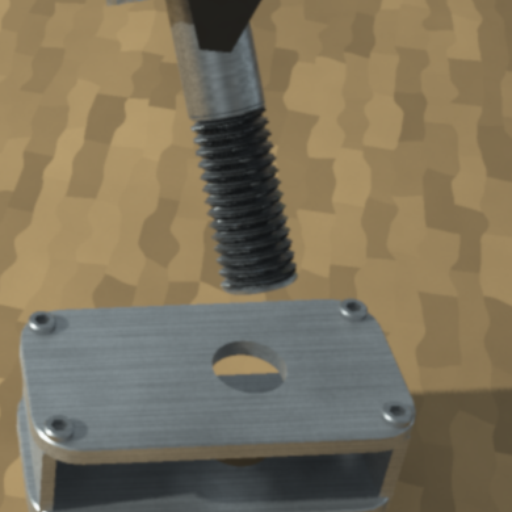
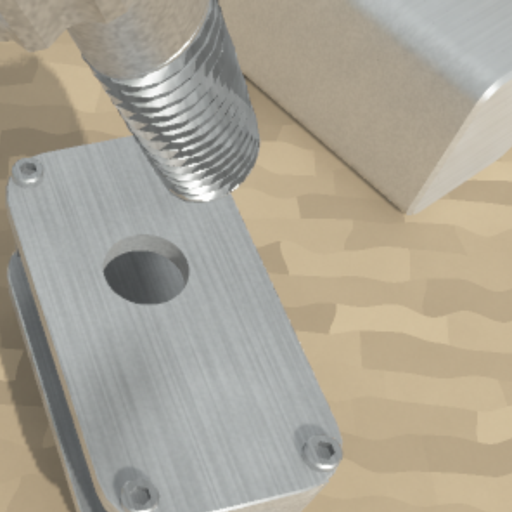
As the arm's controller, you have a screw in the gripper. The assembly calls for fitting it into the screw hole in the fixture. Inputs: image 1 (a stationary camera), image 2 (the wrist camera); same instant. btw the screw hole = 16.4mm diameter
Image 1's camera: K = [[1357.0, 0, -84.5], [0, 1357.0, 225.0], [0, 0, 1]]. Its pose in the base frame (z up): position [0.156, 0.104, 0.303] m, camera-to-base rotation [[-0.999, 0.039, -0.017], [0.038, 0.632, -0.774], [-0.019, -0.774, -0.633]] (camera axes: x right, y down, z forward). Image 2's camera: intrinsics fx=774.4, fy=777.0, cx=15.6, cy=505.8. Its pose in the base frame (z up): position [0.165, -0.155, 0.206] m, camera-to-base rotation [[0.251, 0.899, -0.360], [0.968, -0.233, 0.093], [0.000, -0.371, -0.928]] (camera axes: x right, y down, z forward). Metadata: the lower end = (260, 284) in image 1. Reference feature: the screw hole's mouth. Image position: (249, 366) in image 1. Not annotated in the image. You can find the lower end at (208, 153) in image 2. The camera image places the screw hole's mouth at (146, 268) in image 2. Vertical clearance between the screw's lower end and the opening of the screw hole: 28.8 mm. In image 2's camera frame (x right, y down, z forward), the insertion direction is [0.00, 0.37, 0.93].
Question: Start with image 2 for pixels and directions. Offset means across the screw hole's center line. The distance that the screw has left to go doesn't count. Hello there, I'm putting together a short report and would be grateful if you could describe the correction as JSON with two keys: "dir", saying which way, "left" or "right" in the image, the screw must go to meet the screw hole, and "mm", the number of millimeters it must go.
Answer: {"dir": "left", "mm": 5.3}
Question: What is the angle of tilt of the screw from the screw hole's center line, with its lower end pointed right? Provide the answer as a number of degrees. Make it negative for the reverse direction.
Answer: 19
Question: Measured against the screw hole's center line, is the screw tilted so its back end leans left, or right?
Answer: left
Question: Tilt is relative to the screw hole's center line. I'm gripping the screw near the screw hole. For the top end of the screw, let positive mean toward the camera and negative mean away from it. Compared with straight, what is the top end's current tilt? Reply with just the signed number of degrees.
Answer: 26
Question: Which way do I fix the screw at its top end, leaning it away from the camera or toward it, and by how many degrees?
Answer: Away from the camera, 26°
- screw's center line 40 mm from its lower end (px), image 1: (223, 95)
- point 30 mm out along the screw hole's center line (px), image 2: (176, 140)
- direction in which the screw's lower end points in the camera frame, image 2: [0.43, 0.03, 0.90]
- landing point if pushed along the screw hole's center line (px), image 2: (173, 275)
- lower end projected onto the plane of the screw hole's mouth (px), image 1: (241, 381)
